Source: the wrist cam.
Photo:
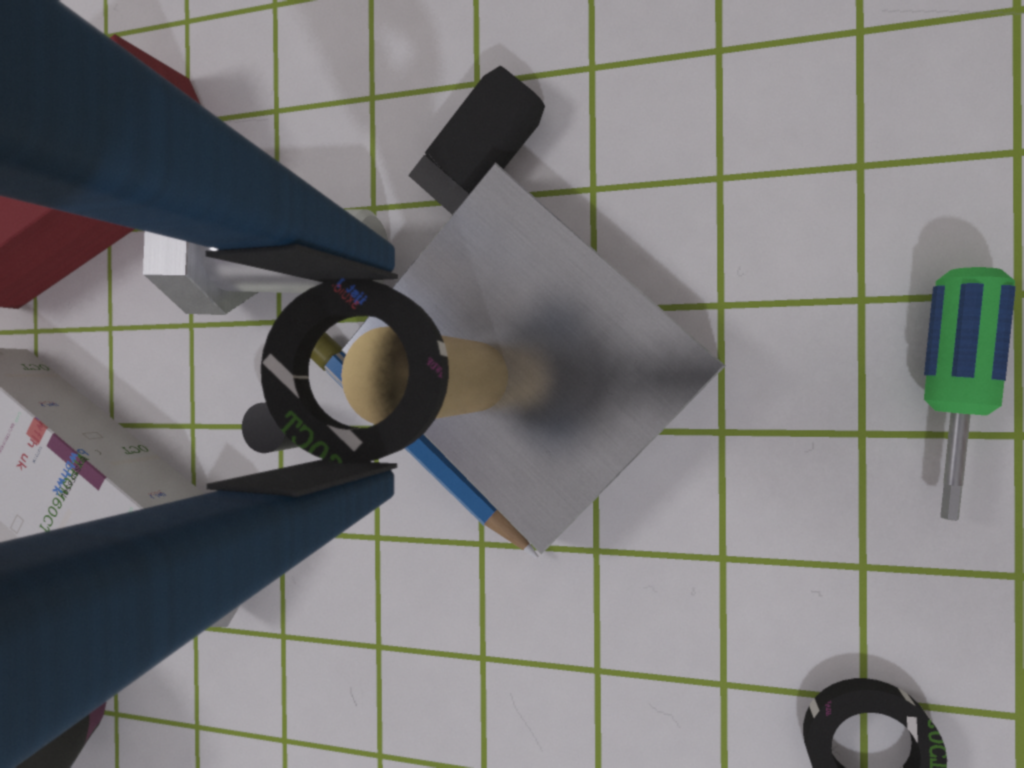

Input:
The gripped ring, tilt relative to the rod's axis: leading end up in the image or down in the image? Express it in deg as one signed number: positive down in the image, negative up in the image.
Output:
+1
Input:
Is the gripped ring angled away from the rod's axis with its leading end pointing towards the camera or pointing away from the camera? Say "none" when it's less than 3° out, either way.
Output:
Away
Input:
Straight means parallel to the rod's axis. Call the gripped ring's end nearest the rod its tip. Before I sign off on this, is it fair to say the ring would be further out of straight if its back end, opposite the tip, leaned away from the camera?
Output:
No
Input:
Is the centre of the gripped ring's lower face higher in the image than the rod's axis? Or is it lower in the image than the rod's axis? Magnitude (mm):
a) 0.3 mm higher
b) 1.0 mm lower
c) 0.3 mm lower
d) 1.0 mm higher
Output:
d
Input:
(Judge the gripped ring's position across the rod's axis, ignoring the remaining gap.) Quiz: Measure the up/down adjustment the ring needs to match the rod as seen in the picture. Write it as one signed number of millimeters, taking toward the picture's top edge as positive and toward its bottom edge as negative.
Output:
-1.0 mm
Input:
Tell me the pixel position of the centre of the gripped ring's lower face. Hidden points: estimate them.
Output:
(362, 371)
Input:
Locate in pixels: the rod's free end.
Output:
(386, 376)
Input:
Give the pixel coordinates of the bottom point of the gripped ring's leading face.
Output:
(361, 459)
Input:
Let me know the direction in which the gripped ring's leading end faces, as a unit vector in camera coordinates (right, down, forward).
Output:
[0.08, 0.01, 1.00]
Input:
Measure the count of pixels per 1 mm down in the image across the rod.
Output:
4.3
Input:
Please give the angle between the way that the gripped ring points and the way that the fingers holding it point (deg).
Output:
14
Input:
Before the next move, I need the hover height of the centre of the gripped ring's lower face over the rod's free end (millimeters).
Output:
11.2
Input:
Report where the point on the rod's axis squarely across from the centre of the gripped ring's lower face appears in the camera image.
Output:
(362, 376)
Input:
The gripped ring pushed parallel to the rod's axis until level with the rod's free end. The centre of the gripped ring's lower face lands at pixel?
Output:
(386, 372)
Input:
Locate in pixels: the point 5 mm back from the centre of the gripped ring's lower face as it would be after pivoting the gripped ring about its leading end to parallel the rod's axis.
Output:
(351, 371)
